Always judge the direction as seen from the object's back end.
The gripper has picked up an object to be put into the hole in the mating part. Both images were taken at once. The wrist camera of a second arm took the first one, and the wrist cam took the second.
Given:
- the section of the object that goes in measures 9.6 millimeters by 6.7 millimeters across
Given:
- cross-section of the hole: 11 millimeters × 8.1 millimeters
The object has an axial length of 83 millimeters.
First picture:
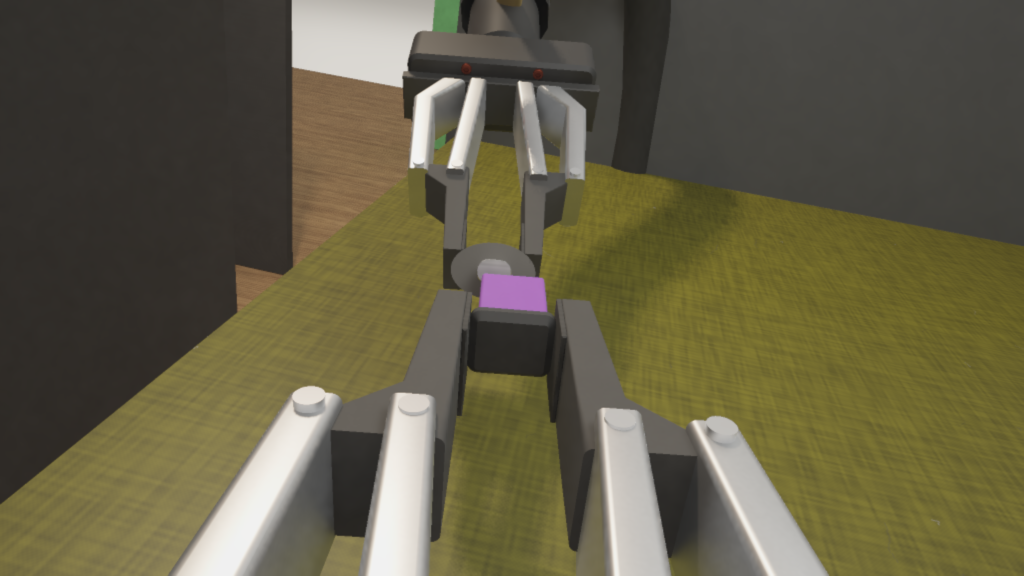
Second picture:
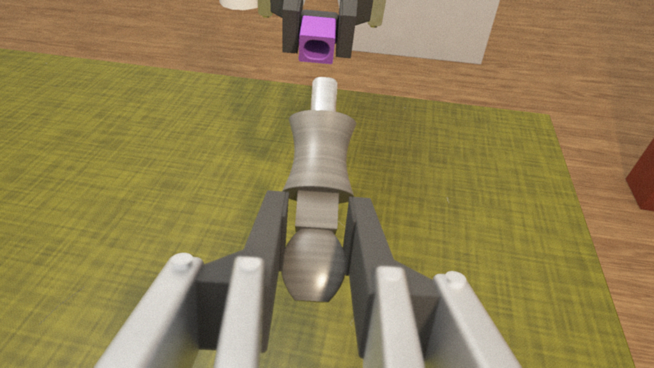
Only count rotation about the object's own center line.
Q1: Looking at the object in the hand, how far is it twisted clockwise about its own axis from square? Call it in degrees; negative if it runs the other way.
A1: -1.2
